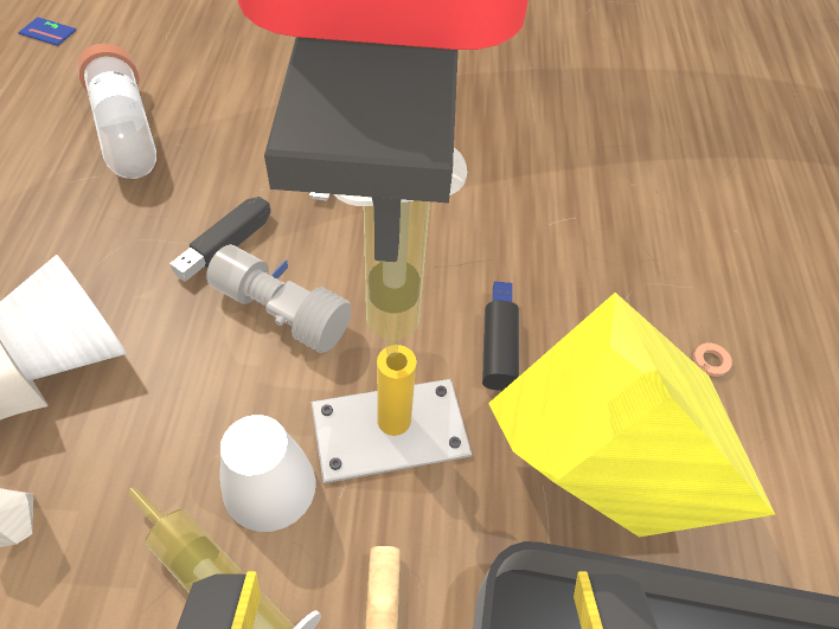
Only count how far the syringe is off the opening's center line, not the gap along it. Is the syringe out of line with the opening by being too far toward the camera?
Yes
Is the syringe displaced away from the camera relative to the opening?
No
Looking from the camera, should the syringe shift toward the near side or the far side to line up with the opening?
Far side
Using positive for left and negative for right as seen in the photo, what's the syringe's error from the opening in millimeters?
+2 mm
